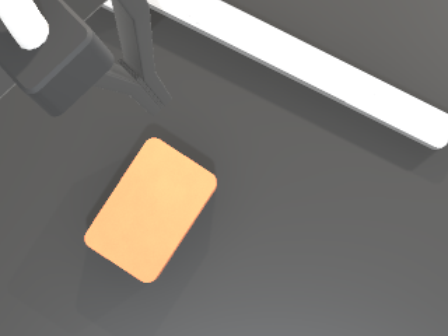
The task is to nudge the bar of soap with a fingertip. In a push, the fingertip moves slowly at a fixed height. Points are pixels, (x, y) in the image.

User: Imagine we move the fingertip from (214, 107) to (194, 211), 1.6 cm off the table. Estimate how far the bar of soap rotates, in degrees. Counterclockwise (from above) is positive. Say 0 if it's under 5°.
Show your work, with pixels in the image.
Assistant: In the image, it goes mostly down.
The center of mass is at (151, 210).
The push's line passes right of the center of mass.
Pushing down, right of the center of mass, turns it clockwise.
Answer: -17
